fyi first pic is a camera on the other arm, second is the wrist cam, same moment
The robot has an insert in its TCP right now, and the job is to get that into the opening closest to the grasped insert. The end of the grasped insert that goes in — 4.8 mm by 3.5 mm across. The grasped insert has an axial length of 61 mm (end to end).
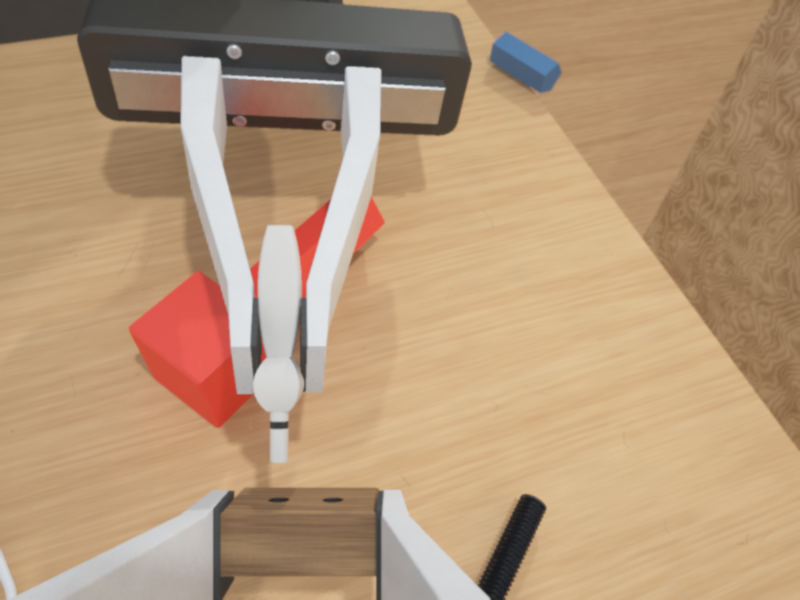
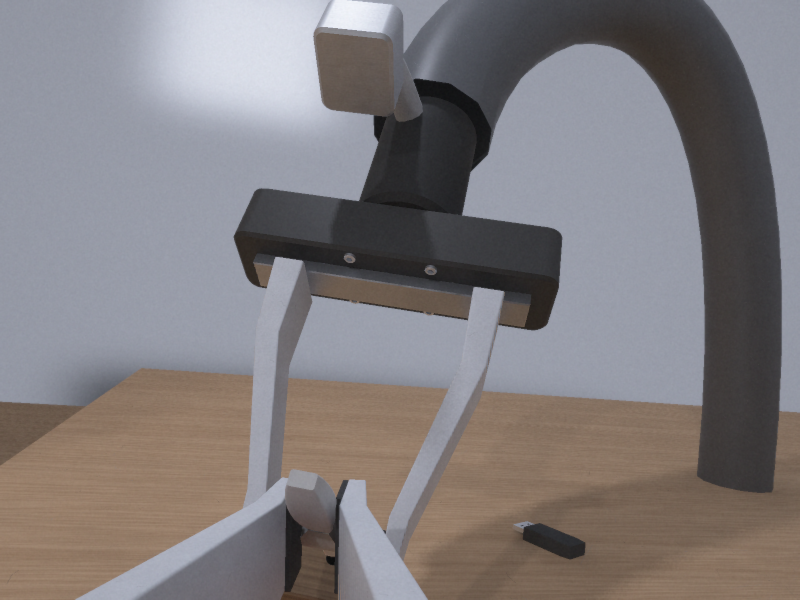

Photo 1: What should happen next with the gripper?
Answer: It's lined up and straight, so slide it straight in.
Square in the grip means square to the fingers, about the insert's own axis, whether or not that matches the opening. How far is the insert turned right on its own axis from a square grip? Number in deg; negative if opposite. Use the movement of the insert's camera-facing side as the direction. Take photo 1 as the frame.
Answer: -9
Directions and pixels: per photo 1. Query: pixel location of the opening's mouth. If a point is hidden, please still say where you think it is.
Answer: x=278, y=499
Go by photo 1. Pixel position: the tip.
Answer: x=279, y=461
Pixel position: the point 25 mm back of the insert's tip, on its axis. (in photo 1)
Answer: x=279, y=365
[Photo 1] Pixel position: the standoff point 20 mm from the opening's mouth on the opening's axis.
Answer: x=279, y=422
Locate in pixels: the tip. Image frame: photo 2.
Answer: x=331, y=550
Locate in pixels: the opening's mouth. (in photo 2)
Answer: x=334, y=558
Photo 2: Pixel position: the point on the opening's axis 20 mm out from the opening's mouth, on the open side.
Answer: x=327, y=541
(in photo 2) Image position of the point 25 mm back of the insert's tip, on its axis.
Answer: x=321, y=526
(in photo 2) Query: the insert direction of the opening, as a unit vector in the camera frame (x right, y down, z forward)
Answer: [0.01, 0.57, 0.82]
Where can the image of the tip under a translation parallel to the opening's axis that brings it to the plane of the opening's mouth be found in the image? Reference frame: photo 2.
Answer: x=334, y=558
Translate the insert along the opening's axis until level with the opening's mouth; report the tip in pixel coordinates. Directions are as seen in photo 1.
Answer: x=278, y=499
